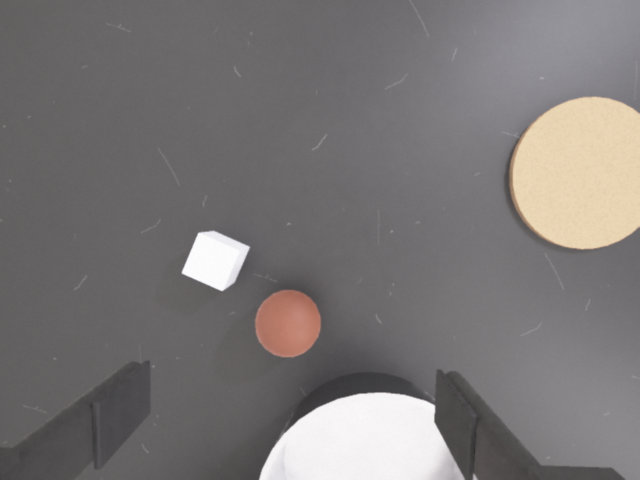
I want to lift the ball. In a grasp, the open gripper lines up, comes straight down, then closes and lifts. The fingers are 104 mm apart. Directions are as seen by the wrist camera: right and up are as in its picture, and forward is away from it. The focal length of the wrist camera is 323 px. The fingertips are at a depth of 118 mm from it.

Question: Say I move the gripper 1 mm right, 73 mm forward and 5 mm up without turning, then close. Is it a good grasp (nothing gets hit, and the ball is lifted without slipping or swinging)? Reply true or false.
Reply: true

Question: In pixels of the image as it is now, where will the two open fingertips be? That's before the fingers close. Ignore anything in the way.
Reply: (217, 322) and (393, 327)

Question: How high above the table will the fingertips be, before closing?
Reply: 22 mm

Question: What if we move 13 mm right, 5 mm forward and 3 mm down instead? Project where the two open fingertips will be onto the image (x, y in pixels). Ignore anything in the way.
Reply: (191, 388) and (464, 397)

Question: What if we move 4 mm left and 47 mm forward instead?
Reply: (191, 344) and (394, 351)

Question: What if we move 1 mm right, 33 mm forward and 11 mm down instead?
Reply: (189, 379) and (412, 386)

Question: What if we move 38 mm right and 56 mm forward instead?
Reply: (274, 339) and (467, 345)

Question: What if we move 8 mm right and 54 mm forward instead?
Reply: (218, 340) and (412, 346)

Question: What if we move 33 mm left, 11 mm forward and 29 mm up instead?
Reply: (83, 302) and (342, 309)
